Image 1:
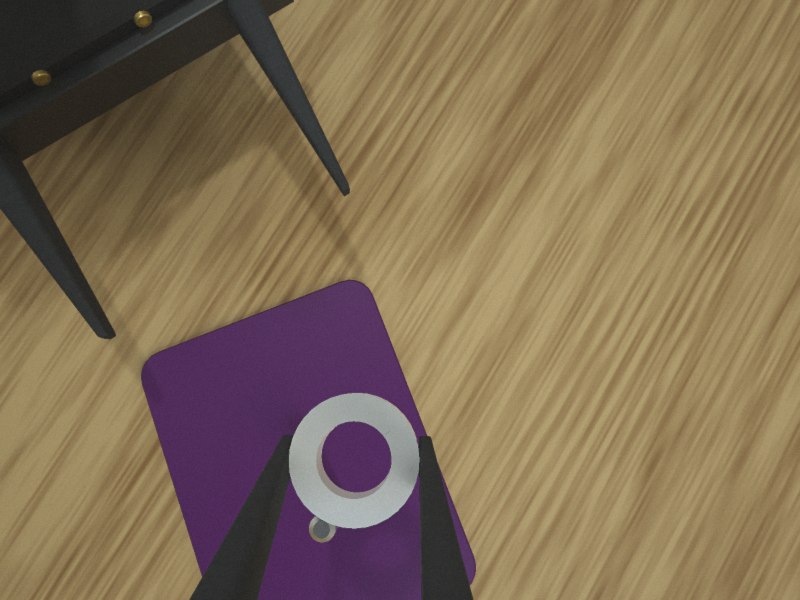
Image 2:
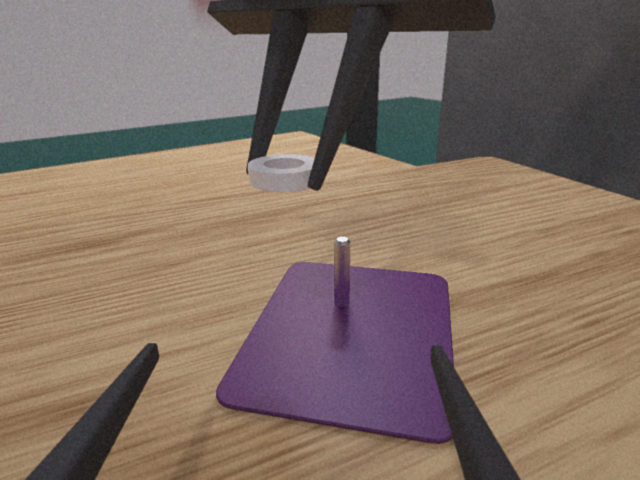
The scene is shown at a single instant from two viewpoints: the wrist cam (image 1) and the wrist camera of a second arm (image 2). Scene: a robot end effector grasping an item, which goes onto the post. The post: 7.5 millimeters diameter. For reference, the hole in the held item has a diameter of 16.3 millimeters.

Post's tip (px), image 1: [321, 529]
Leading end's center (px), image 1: [357, 455]
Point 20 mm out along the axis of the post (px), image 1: [308, 550]
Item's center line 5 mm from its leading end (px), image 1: [354, 458]
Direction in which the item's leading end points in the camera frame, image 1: [0.04, 0.14, 0.99]
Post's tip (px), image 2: [342, 239]
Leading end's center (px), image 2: [284, 181]
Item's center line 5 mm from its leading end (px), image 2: [284, 168]
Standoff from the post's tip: 31.7 mm
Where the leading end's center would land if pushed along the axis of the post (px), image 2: [288, 252]
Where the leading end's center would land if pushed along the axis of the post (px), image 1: [367, 441]
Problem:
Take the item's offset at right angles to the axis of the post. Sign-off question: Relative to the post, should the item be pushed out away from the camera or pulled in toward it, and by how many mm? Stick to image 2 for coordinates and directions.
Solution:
Out away from the camera, 12.3 mm
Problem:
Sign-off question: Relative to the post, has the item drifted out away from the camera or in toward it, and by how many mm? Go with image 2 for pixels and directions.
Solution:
In toward the camera, 12.3 mm
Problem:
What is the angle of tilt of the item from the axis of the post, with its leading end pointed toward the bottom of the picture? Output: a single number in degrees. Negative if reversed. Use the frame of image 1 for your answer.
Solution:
0
